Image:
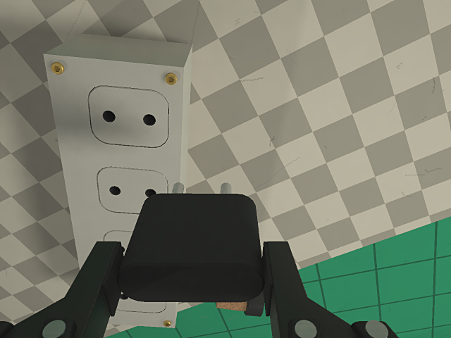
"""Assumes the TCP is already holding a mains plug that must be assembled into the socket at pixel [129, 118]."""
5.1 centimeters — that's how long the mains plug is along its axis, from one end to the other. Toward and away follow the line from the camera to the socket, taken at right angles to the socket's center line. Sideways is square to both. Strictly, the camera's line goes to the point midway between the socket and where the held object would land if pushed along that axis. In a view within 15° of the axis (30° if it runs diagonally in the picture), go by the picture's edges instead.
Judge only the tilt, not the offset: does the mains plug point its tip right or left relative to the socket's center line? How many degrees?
right, 1°

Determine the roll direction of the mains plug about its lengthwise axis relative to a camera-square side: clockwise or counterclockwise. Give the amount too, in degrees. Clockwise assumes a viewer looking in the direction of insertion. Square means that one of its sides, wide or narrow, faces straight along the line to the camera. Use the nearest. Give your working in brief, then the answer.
Across its tip, its midline runs from [173, 186] to [231, 186]
Square to the camera, that would run from [173, 183] to [230, 189]
So it's rolled about 8° counterclockwise
Final answer: counterclockwise, 8°

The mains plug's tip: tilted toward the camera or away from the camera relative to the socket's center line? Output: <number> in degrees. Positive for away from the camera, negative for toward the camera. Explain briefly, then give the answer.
If it were straight, the mains plug would be seen about 34° from end-on
It's seen about 32° from end-on
Its back end leans 34 - 32 = 2° toward the camera, so its tip points away from the camera
Final answer: +2

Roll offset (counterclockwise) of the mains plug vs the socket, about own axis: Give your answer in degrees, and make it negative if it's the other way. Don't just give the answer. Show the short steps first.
Across its tip, its midline runs from [173, 186] to [231, 186]
Matched to the socket, that would run from [173, 184] to [230, 188]
So it's rolled about 5° counterclockwise
Final answer: +5

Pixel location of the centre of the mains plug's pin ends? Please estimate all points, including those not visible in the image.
[202, 186]

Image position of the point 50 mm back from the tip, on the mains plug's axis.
[191, 280]

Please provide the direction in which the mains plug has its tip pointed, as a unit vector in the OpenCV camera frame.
[0.01, -0.49, 0.87]

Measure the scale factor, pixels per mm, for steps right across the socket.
2.2

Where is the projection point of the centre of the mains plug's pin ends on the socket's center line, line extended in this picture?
[106, 156]

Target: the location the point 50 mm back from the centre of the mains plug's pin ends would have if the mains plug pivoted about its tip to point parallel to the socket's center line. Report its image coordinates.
[192, 285]
